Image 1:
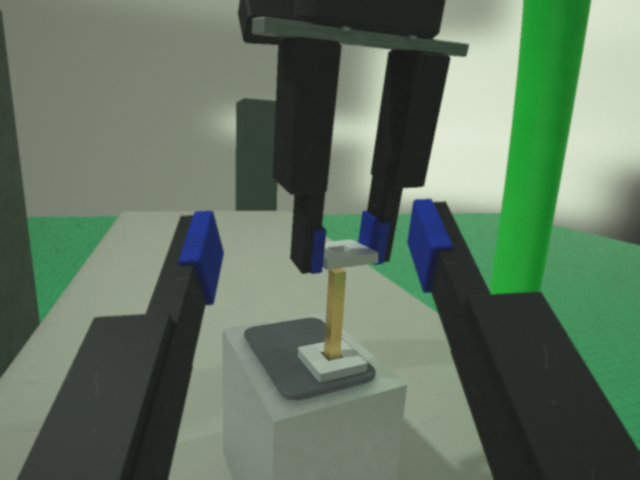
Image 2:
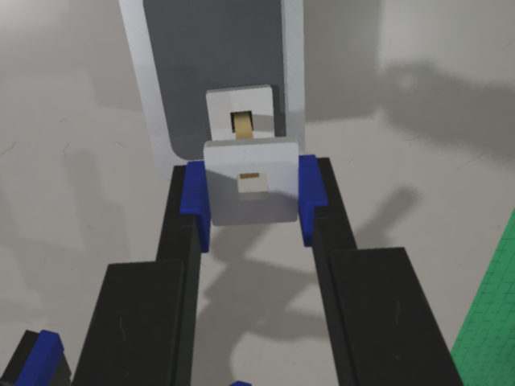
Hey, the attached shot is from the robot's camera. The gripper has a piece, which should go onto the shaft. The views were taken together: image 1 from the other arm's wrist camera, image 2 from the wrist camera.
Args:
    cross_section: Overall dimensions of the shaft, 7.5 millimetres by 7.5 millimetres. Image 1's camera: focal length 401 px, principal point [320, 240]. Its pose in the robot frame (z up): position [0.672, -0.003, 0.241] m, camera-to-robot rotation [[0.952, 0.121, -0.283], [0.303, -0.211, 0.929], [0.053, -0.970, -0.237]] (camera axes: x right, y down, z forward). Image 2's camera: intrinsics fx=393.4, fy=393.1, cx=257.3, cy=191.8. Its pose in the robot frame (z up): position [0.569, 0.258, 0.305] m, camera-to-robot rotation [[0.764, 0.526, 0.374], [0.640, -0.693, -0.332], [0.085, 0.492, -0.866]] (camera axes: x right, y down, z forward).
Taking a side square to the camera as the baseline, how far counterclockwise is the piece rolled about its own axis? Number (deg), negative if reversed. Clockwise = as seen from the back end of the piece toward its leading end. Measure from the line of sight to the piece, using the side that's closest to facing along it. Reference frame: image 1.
28
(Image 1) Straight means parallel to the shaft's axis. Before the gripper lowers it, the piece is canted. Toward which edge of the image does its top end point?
Left
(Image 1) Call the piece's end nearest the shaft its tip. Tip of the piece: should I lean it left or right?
Left.
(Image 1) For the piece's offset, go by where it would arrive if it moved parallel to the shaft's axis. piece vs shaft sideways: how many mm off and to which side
1 mm, right
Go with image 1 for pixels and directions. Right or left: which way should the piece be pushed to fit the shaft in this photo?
It should be pushed to the left.
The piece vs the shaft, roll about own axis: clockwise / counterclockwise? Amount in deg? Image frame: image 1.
clockwise, 2 degrees
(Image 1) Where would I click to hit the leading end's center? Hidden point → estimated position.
[339, 258]
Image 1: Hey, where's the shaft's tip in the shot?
[337, 270]
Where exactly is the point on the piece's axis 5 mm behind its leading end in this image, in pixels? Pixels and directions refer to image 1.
[340, 250]
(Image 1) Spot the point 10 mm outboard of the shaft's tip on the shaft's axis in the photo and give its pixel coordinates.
[338, 253]
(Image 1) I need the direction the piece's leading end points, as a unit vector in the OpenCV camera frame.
[-0.01, 0.97, 0.25]
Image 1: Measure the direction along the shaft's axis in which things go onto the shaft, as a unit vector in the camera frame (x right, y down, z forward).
[-0.05, 0.97, 0.24]
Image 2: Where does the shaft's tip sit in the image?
[248, 169]
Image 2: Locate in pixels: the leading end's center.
[252, 179]
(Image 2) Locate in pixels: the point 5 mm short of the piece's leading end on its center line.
[253, 185]
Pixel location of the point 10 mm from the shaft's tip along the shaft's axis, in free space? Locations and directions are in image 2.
[250, 181]
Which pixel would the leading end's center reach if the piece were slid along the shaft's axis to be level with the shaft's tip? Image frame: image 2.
[251, 170]
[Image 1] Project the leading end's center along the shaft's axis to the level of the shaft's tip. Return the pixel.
[339, 270]
